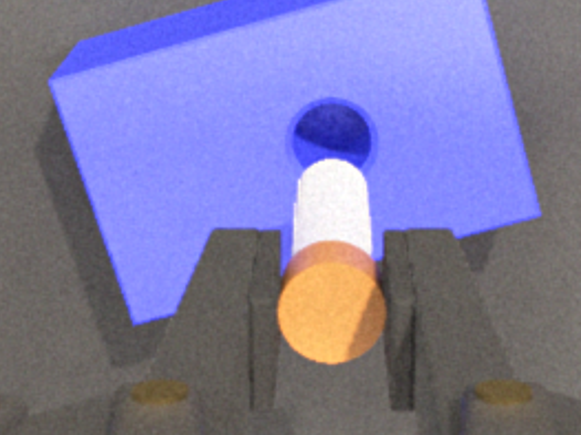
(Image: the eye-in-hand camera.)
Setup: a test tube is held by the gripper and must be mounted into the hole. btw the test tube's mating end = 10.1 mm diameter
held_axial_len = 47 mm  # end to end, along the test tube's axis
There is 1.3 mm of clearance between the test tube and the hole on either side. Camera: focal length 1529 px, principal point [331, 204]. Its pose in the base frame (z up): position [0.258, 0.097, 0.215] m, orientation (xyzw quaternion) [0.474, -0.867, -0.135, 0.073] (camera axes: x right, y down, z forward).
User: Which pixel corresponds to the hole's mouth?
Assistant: [331, 143]
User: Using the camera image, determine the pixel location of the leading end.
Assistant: [331, 192]
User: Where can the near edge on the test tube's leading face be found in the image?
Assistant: [332, 161]
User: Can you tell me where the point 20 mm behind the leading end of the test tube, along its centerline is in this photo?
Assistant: [331, 237]
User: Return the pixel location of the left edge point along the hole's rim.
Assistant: [292, 143]
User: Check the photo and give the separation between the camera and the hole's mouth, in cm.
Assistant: 24.3 cm
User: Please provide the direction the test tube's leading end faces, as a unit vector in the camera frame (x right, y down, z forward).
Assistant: [0.00, -0.30, 0.95]
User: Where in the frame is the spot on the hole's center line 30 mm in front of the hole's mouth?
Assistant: [331, 200]
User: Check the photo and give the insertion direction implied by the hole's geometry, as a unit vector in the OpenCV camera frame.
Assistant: [0.00, -0.30, 0.95]
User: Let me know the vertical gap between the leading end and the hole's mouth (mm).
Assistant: 26.2
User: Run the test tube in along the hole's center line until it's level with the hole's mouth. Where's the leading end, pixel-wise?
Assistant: [332, 143]
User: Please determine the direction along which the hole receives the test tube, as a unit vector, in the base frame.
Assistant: [0.00, 0.00, -1.00]
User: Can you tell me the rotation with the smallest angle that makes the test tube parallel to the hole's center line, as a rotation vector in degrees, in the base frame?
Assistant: [0, 0, 0]
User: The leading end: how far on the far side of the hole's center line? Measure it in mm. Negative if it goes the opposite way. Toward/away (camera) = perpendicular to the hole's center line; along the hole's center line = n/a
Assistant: 0.0
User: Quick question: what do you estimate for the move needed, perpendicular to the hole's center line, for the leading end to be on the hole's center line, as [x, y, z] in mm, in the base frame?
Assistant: [0.0, 0.0, 0.0]
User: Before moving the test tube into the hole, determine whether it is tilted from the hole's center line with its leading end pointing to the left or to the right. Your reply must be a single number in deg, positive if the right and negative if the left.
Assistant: 0
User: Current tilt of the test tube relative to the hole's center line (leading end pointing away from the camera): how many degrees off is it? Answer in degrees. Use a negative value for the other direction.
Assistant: 0
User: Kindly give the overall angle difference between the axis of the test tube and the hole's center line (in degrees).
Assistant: 0
